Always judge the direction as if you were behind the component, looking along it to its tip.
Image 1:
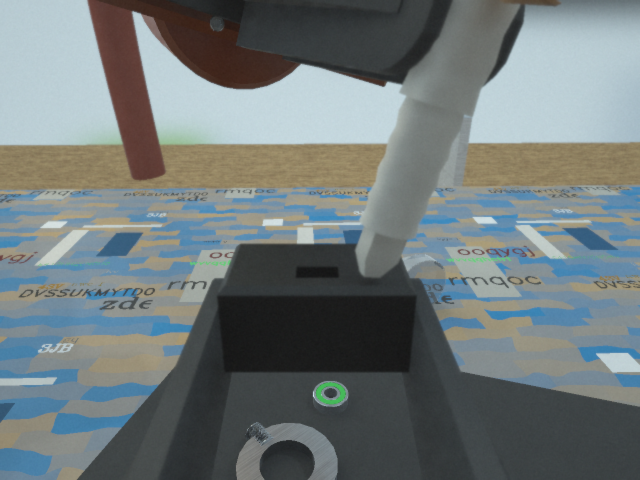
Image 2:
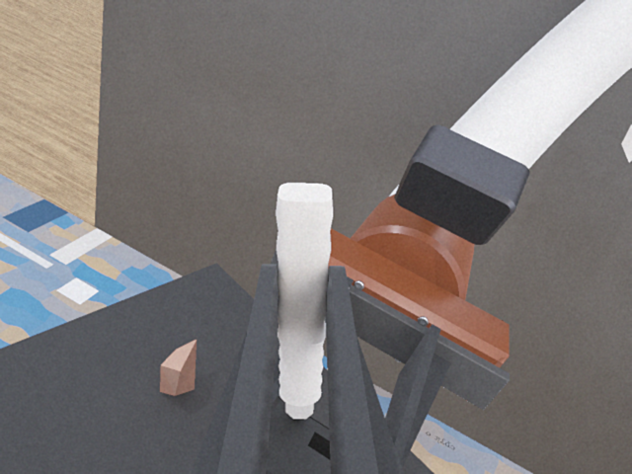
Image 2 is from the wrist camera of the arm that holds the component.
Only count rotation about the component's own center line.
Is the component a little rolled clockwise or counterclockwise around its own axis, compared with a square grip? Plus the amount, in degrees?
clockwise, 2°
